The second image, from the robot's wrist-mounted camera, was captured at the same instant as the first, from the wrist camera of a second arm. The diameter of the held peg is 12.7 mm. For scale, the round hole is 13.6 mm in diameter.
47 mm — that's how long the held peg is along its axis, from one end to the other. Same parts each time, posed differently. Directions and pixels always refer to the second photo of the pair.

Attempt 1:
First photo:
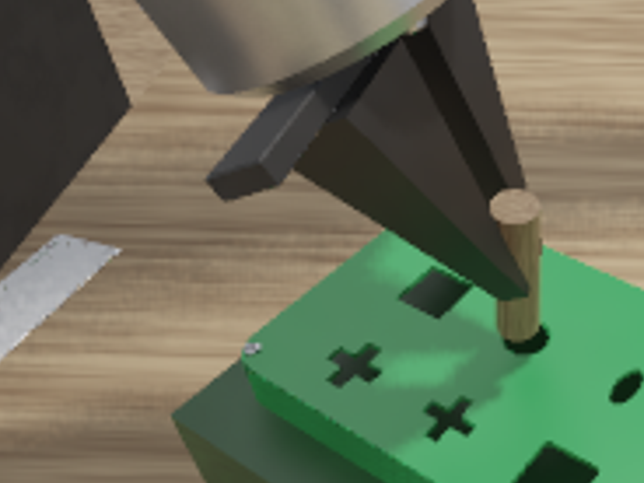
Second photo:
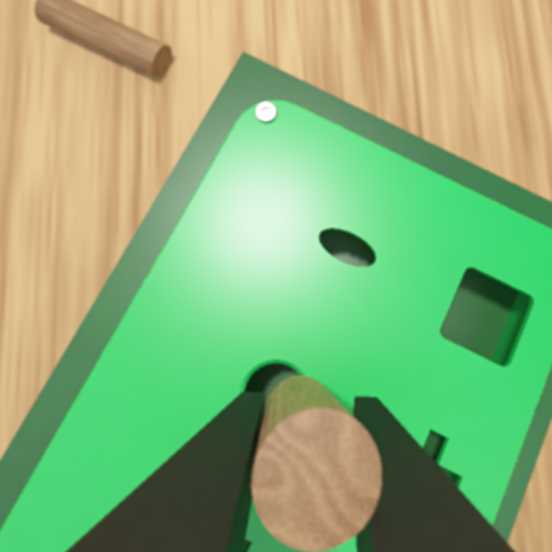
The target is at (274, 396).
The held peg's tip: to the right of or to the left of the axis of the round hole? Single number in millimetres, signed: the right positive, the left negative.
5.6
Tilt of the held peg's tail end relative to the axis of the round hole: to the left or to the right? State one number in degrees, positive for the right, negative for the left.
4
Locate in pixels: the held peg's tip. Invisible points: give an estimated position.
(299, 410)

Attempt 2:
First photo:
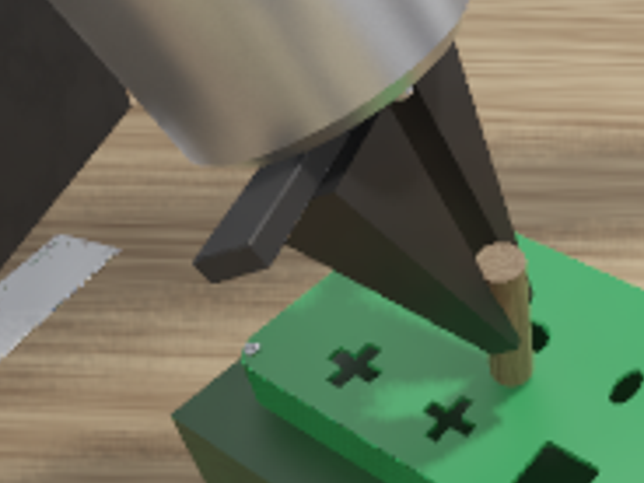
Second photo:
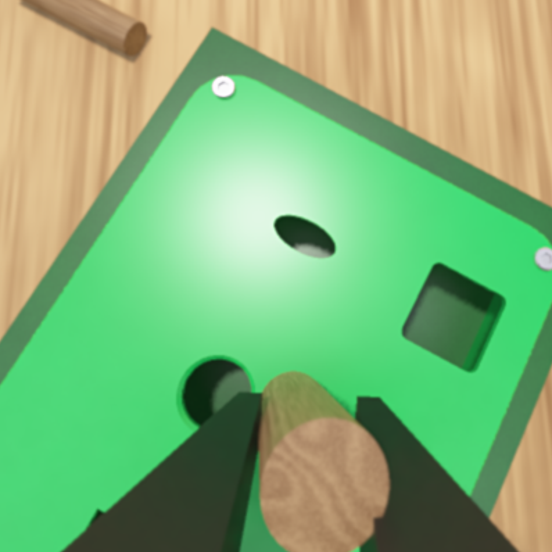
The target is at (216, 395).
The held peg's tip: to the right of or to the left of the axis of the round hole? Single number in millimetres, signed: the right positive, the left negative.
14.9
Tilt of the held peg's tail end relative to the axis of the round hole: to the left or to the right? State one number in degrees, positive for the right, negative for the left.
7
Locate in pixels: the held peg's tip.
(291, 405)
